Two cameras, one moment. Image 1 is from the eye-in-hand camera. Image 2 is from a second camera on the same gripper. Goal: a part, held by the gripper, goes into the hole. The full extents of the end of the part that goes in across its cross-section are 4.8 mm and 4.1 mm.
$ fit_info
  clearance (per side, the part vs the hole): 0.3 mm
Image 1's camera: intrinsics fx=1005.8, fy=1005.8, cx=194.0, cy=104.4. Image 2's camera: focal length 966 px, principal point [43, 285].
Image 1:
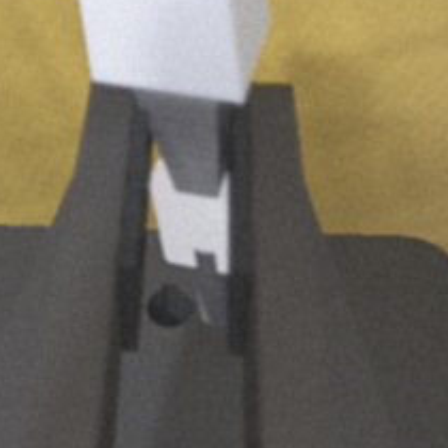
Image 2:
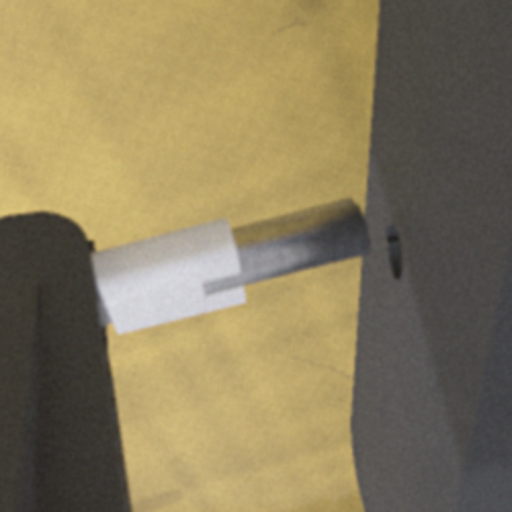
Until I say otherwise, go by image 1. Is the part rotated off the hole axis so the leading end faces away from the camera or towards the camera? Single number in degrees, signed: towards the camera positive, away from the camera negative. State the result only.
-5.0
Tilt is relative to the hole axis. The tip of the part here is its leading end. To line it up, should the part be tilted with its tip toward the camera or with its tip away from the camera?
Tilt it 5.0° with its tip toward the camera.
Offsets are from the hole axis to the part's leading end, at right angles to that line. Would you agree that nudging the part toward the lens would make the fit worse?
Yes
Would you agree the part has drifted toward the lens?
Yes
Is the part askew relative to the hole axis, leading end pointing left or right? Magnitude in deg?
Right, 6.8 deg
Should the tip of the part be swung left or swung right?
It should be swung left.
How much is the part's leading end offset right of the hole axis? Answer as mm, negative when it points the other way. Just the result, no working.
5.0
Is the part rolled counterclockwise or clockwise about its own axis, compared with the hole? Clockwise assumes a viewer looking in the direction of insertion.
Clockwise
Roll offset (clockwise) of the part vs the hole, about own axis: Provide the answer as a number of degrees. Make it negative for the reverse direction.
15.7
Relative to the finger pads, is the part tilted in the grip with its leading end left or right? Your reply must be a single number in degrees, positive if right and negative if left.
6.9
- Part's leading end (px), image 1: [220, 309]
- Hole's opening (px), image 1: [169, 307]
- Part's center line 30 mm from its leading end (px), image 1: [190, 99]
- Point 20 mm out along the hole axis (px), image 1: [172, 171]
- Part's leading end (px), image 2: [362, 228]
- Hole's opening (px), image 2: [394, 252]
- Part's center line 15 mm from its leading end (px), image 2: [170, 277]
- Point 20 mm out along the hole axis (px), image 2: [146, 279]
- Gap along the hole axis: 3.2 mm
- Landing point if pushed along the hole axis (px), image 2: [407, 223]
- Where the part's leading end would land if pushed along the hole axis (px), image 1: [219, 328]
